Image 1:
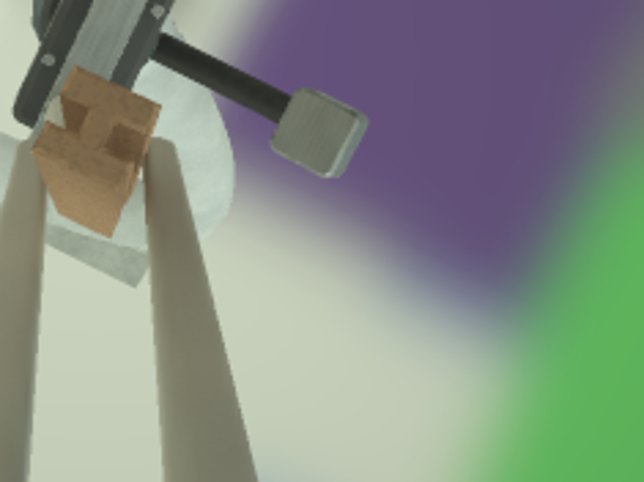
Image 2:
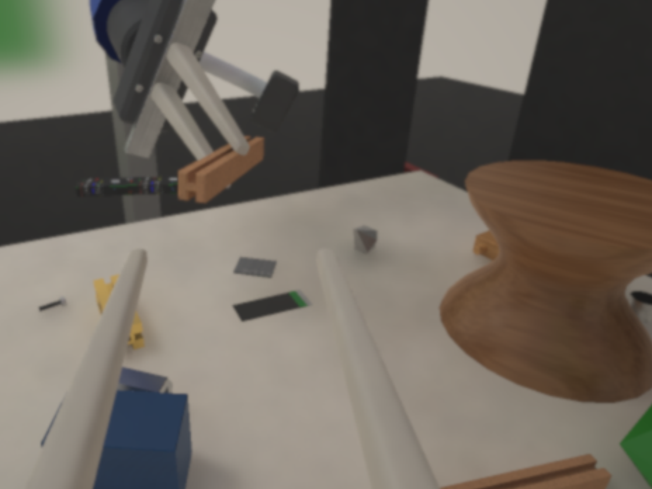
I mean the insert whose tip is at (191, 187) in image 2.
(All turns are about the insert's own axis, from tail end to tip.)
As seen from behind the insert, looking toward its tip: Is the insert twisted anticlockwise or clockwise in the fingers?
Clockwise
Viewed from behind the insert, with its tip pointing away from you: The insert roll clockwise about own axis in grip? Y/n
Yes
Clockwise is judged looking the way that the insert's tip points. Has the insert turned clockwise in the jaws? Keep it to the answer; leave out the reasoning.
Yes
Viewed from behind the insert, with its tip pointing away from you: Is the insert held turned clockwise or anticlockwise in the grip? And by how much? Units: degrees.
26° clockwise
